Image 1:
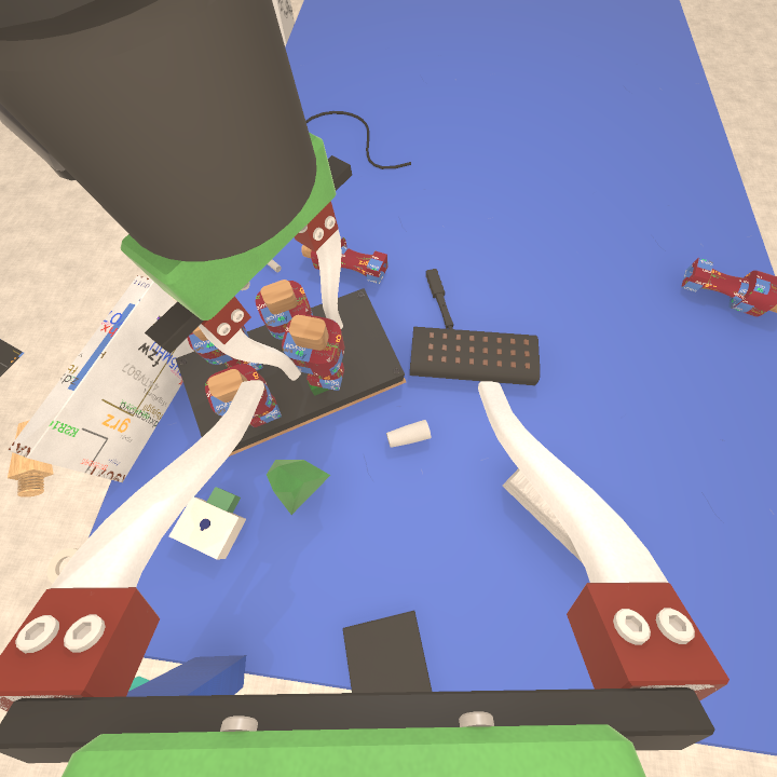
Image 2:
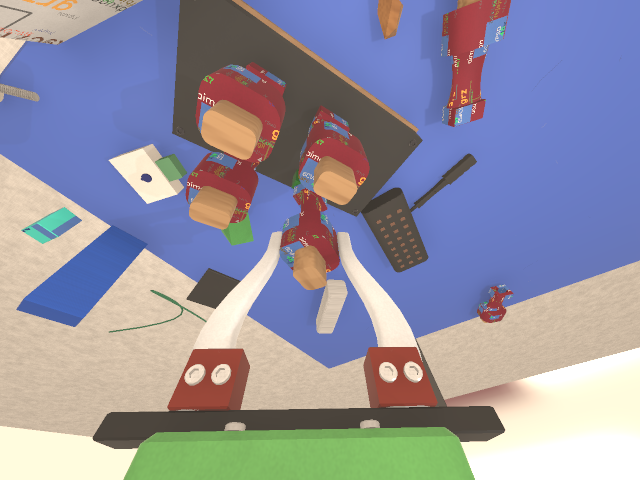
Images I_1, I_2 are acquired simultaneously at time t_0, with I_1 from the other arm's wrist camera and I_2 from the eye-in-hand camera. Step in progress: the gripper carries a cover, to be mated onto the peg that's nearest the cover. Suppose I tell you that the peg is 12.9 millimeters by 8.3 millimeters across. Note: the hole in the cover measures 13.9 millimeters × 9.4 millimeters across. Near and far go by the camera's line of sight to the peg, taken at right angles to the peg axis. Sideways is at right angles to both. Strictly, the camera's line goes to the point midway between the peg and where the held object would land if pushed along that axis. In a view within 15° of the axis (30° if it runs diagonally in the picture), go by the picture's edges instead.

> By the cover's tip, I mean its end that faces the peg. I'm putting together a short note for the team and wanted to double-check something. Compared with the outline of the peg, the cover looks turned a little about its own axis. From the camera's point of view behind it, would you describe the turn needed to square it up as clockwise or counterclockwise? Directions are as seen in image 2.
Counterclockwise
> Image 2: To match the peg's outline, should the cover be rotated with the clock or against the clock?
against
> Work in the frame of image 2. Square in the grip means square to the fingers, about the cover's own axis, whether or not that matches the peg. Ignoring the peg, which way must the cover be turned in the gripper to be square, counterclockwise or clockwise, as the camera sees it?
It must be turned clockwise in the gripper.
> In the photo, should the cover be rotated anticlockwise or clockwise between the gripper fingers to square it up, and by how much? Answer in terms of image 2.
It should be rotated 27° clockwise between the fingers.
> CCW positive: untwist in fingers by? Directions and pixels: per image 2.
-27°
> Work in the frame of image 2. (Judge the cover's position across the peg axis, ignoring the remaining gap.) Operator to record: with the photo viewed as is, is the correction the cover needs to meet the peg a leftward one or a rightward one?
Leftward
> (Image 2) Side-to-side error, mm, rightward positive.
8.5 mm
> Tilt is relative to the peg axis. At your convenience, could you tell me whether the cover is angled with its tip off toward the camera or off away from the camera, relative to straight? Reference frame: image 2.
Away
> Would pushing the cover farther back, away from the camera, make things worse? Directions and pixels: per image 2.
Yes
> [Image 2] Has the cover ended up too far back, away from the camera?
Yes
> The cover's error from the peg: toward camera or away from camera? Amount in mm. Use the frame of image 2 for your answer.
Away from camera, 3.5 mm.
